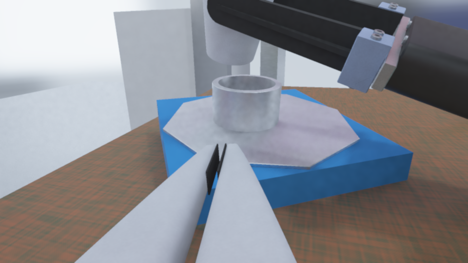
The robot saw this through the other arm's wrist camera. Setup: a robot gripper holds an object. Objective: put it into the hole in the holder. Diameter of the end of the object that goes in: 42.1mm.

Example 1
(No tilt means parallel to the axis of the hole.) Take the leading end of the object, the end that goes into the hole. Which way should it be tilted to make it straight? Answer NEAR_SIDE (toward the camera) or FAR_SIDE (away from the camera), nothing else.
NEAR_SIDE
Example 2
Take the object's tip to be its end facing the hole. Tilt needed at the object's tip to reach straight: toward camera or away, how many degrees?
Toward, 17°
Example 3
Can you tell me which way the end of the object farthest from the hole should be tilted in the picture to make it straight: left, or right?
Left
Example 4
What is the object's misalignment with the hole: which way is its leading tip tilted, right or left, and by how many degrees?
Left, 7 degrees
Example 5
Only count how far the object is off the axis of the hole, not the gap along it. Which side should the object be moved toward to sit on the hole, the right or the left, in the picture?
right
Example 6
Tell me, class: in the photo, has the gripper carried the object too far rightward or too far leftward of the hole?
It has carried it too far leftward.
